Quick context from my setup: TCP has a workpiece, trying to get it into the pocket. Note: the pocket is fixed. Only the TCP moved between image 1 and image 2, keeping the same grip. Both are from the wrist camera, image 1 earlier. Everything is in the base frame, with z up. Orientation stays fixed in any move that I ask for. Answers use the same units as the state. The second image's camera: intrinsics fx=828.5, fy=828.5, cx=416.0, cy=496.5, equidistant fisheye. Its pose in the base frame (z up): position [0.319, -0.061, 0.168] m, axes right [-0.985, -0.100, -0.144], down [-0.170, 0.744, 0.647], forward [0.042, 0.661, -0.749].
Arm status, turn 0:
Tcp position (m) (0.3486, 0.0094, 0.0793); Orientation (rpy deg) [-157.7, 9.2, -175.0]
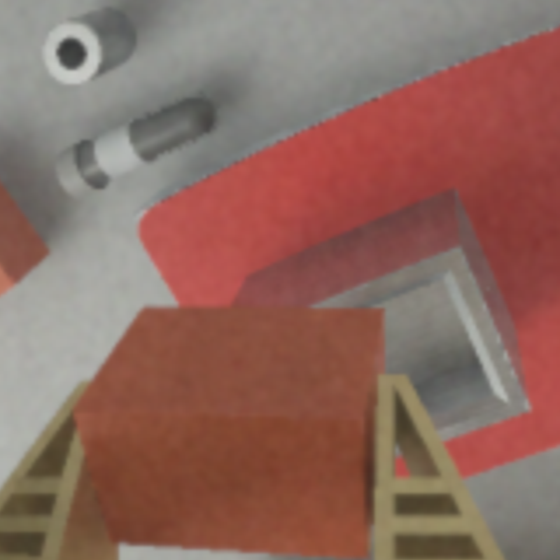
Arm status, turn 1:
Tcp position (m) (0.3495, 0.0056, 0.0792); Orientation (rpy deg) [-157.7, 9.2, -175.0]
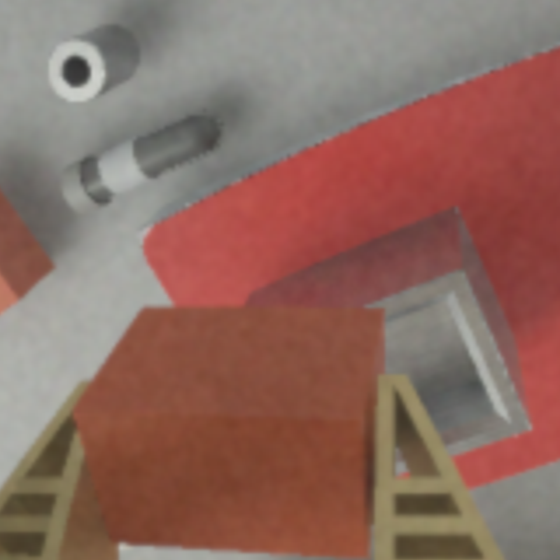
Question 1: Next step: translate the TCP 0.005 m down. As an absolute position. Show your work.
Now at (0.3495, 0.0056, 0.0792)
Move by (0.0000, 0.0000, -0.0050)
x: 0.3495 + 0.0000 = 0.3495
y: 0.0056 + 0.0000 = 0.0056
z: 0.0792 - 0.0050 = 0.0742
Answer: (0.3495, 0.0056, 0.0742)
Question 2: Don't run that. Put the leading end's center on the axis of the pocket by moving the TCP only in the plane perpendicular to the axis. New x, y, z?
(0.3334, 0.0201, 0.0783)
